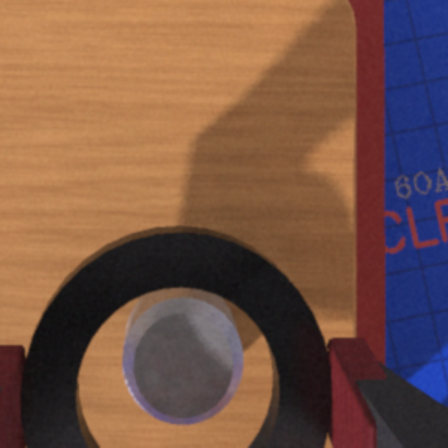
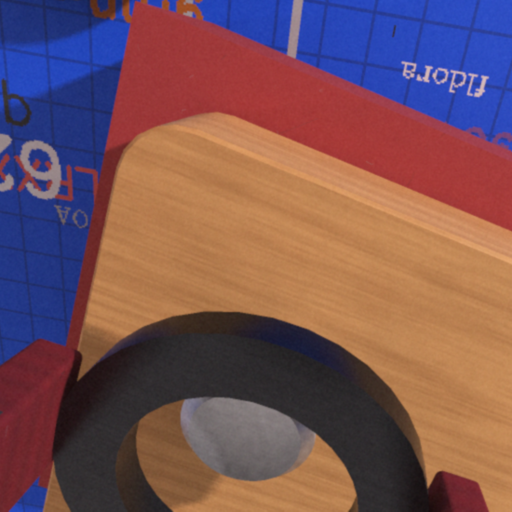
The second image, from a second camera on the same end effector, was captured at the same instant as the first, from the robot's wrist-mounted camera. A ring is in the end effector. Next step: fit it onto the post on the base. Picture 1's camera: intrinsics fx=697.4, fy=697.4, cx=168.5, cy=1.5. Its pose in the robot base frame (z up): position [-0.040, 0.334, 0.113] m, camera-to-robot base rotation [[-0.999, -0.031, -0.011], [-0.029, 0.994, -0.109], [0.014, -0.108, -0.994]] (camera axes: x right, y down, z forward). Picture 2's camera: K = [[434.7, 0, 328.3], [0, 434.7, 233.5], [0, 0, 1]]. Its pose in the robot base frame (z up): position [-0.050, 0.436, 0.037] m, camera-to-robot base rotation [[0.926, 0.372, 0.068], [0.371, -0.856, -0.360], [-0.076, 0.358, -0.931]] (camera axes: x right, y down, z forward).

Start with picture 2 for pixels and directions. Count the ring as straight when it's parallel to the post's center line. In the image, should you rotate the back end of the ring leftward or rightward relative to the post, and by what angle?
Rightward, 2.4°

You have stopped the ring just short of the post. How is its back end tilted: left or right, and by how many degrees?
Left, 2.4°

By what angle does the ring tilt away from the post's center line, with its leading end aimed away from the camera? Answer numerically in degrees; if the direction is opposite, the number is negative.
0.6

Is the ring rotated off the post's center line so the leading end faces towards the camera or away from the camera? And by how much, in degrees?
0.6° away
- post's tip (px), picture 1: (183, 365)
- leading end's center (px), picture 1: (176, 379)
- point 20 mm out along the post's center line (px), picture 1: (188, 423)
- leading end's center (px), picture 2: (245, 465)
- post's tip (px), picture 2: (244, 439)
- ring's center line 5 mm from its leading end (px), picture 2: (234, 498)
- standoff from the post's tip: 4 mm
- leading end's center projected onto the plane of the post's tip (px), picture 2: (253, 440)
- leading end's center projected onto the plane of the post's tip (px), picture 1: (175, 368)
